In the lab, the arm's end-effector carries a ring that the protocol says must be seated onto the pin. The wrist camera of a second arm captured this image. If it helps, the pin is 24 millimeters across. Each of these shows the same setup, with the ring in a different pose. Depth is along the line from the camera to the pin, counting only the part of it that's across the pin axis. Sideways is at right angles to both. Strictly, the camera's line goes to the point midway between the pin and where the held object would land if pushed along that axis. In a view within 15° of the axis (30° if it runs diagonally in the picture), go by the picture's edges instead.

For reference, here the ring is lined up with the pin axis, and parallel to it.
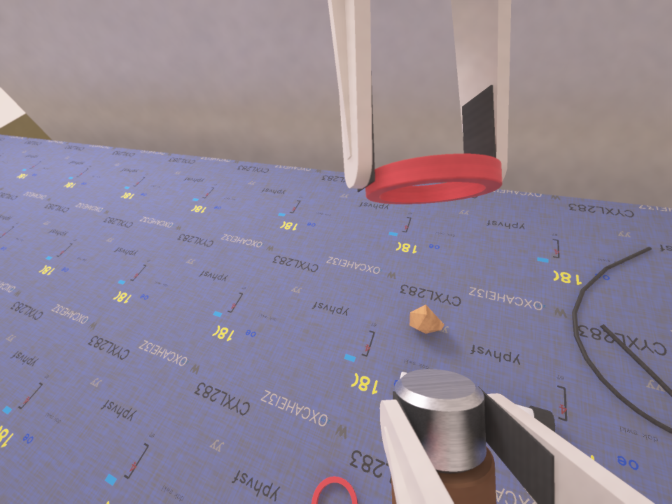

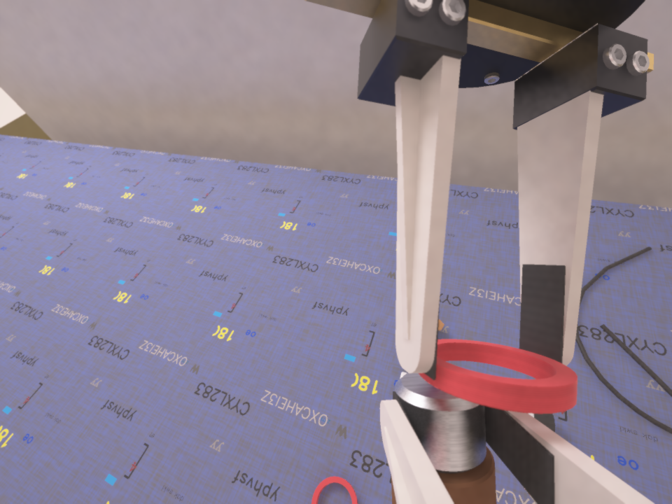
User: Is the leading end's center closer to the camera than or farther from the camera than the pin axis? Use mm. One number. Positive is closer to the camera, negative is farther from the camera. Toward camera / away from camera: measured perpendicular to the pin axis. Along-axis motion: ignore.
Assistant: 2
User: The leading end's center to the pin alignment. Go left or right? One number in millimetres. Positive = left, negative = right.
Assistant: 13
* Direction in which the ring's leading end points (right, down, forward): [-0.06, 1.00, -0.03]

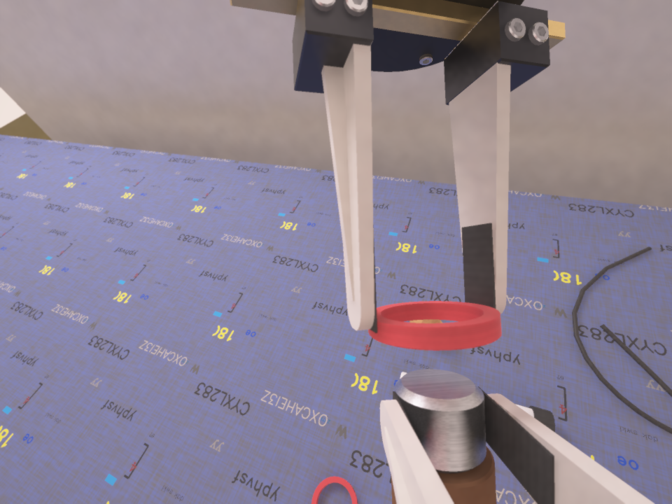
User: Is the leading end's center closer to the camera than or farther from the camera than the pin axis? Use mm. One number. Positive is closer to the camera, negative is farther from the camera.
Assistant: -2
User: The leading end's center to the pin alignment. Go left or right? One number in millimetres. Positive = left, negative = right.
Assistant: -1
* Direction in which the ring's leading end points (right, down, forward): [0.07, 1.00, -0.01]

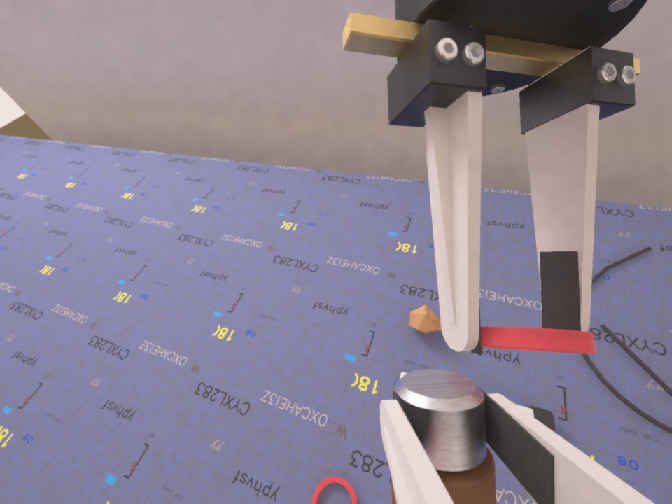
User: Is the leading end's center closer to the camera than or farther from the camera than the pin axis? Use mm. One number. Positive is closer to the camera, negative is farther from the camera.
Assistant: -21
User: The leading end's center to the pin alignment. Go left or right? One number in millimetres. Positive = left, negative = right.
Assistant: 23
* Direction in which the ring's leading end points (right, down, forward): [-0.07, 0.96, -0.28]

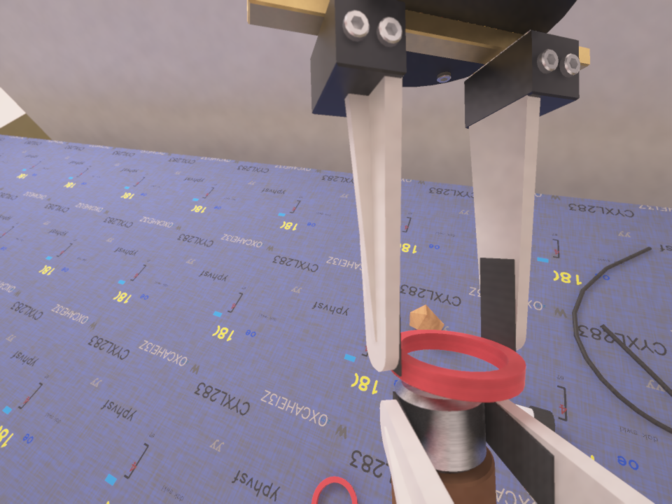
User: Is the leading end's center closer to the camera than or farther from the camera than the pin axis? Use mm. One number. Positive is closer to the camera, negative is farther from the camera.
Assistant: -3
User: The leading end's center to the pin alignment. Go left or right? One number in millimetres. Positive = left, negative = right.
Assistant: 4
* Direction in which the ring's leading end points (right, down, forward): [-0.03, 1.00, 0.05]

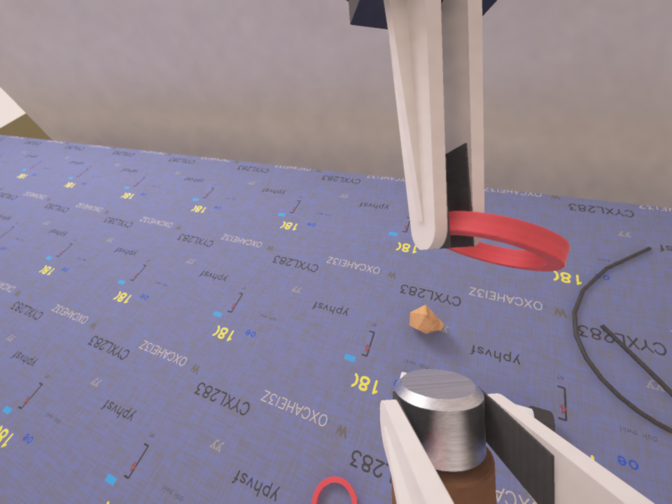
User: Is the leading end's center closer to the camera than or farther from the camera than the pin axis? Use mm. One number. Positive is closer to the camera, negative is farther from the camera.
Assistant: -11
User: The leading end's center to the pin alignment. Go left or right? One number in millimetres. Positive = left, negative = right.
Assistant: 16
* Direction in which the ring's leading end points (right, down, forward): [-0.33, 0.94, -0.08]

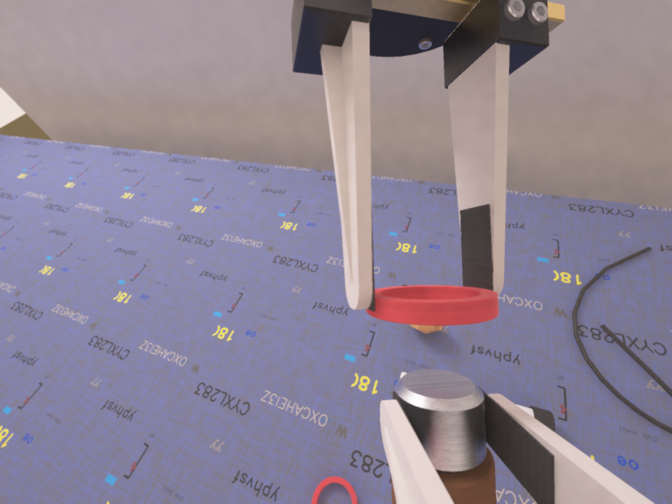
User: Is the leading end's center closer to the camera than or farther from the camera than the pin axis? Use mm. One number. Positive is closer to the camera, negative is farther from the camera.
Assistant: -2
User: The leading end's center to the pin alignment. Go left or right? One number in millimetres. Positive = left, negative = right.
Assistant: -2
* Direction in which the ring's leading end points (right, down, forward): [0.03, 1.00, -0.01]

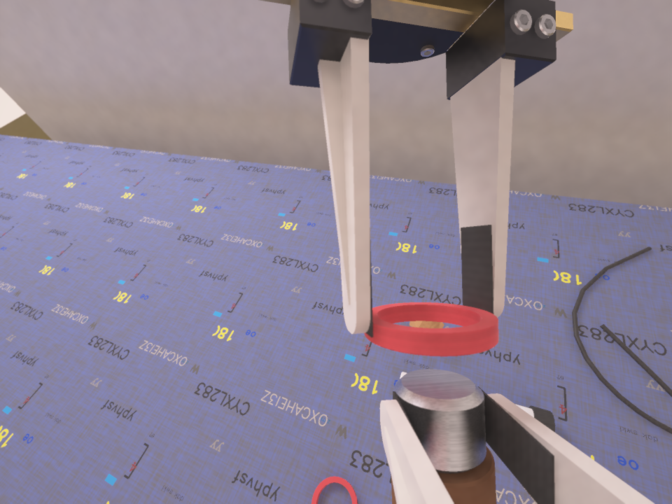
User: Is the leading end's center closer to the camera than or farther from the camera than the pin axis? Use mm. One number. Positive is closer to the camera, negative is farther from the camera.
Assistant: -1
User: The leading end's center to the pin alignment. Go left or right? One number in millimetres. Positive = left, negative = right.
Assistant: -2
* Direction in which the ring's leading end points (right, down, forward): [0.03, 1.00, 0.02]
